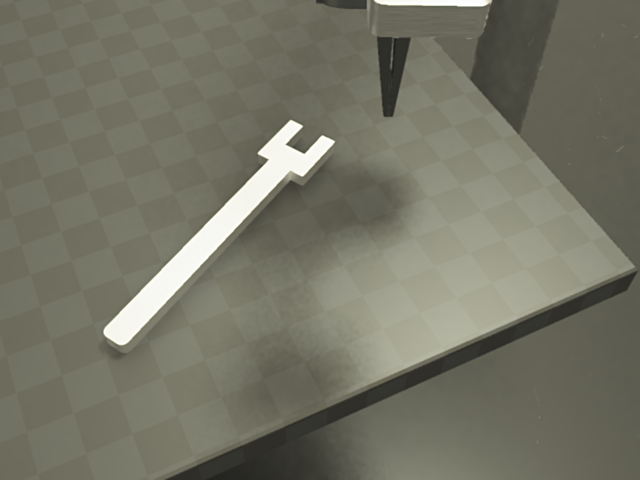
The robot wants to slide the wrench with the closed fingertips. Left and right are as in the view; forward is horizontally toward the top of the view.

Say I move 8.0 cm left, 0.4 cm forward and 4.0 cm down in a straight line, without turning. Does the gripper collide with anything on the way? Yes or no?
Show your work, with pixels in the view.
Path of the gripper's tip: (387, 115) to (274, 150)
Height above the table: 6.2 cm to 2.2 cm
Nothing is in the way.
Answer: No
